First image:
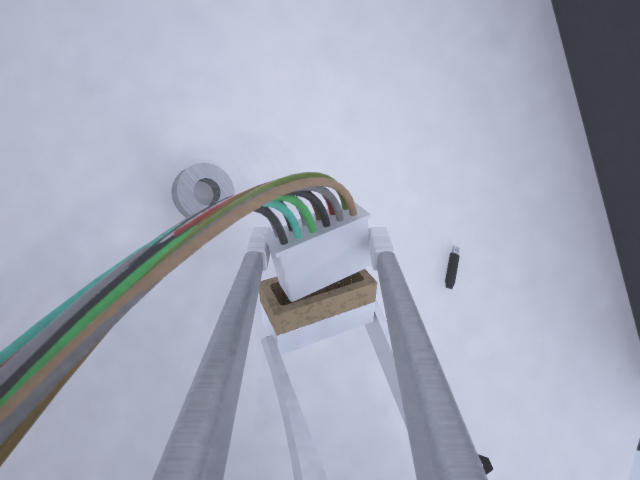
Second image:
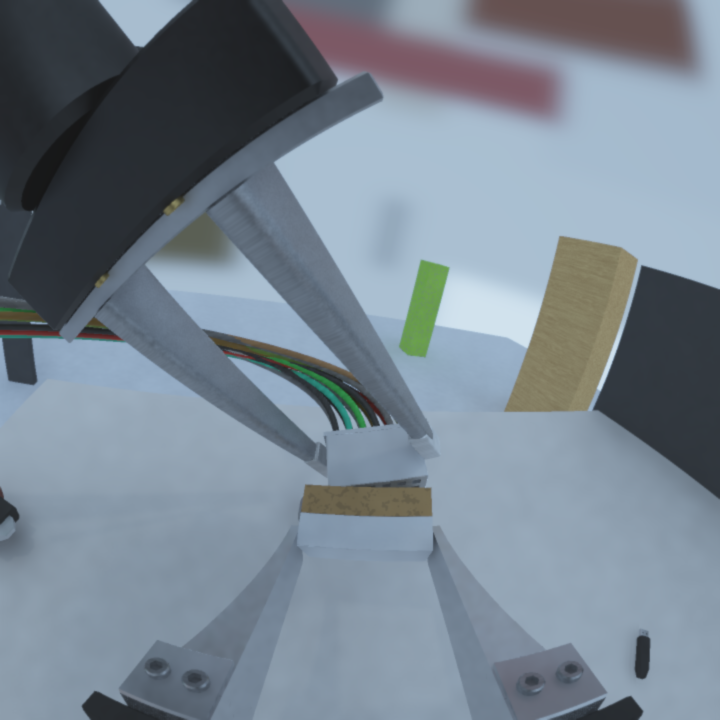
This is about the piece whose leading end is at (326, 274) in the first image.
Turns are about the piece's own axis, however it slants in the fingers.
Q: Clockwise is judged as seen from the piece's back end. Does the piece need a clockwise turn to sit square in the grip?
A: yes

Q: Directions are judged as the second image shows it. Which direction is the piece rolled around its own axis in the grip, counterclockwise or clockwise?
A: clockwise
